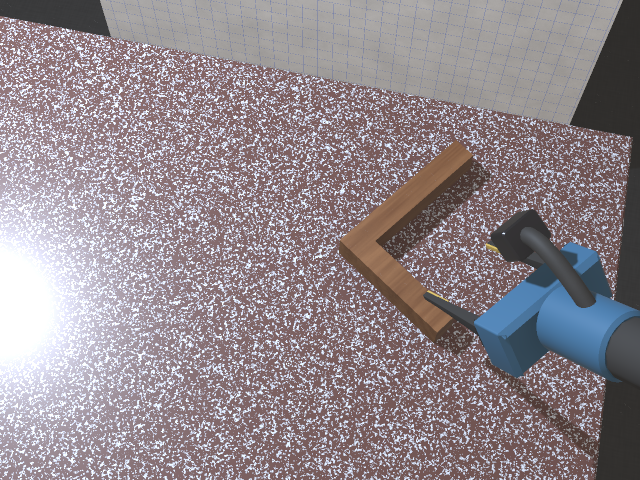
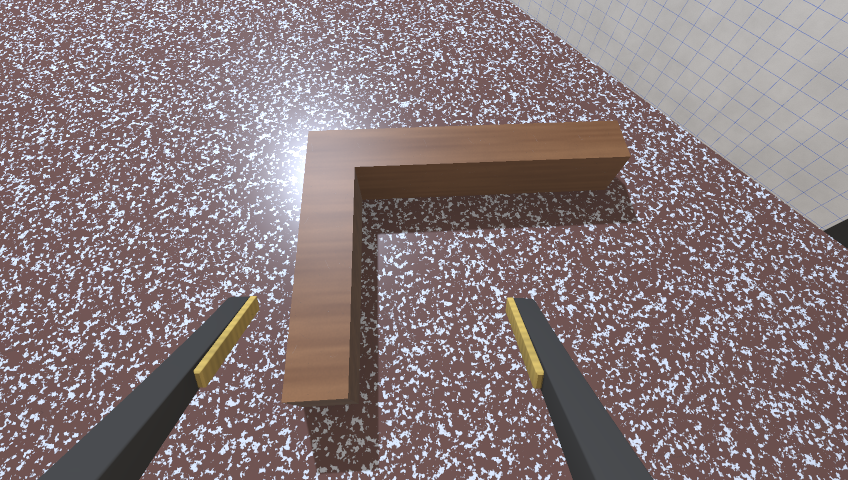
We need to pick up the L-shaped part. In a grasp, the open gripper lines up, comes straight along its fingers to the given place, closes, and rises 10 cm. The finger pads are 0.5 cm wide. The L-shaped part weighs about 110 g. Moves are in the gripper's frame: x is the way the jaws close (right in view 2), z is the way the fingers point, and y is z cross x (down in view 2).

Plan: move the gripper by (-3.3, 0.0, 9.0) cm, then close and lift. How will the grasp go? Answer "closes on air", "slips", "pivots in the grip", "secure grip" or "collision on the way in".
secure grip

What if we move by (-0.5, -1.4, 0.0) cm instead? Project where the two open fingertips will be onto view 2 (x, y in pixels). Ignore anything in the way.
(229, 255) and (490, 257)
